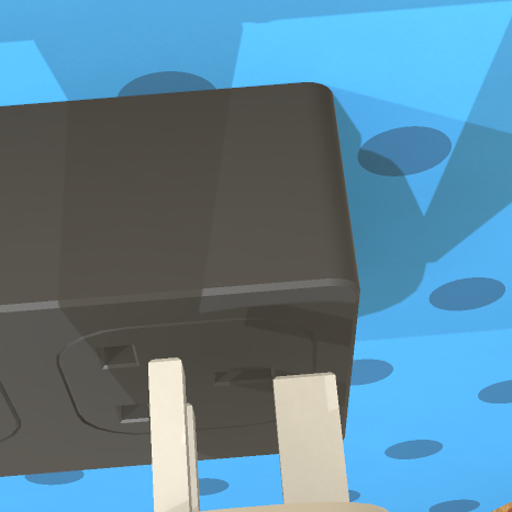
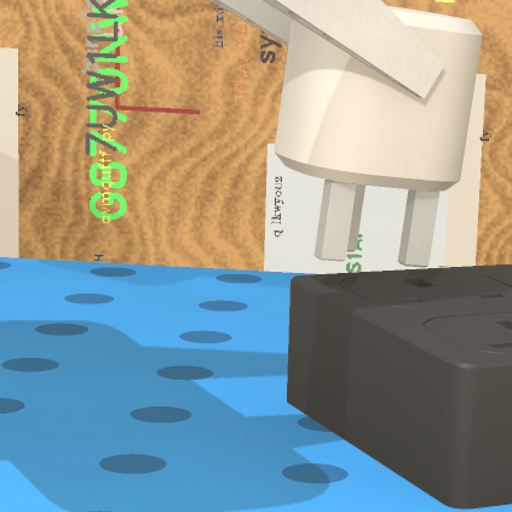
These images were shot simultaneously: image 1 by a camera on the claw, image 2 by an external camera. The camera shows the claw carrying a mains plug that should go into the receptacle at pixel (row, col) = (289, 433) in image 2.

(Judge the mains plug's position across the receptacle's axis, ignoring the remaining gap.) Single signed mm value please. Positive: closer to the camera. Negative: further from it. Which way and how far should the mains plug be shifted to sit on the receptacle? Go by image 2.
-1.0
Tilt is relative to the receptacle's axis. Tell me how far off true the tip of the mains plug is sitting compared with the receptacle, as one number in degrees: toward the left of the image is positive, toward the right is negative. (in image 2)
5.8°
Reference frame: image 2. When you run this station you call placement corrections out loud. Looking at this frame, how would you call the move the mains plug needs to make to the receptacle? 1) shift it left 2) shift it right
2
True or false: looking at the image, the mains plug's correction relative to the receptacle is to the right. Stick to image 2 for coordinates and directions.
True
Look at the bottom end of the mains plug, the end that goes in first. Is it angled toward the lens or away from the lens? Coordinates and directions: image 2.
toward
